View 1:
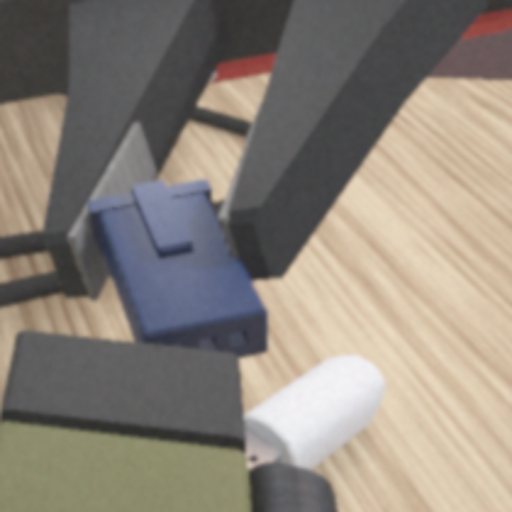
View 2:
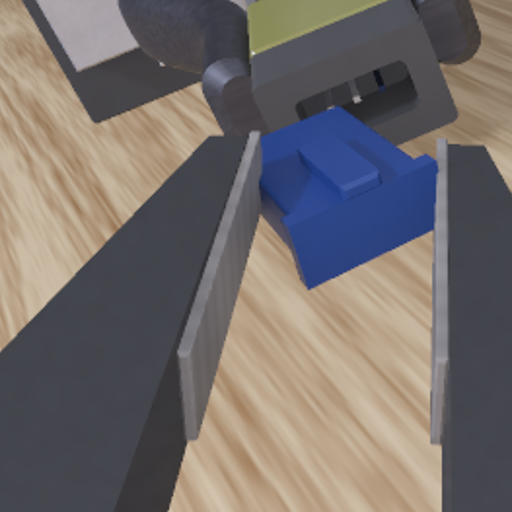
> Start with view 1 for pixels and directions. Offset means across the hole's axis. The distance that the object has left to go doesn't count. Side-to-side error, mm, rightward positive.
7.6 mm
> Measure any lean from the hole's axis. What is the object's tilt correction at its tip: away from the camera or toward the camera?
The tip needs 3° toward the camera.
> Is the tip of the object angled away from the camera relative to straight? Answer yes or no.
yes
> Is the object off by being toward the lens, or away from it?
Toward the lens, 0.9 mm.
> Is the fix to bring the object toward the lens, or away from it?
Away from the lens, 0.9 mm.
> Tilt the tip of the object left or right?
Left
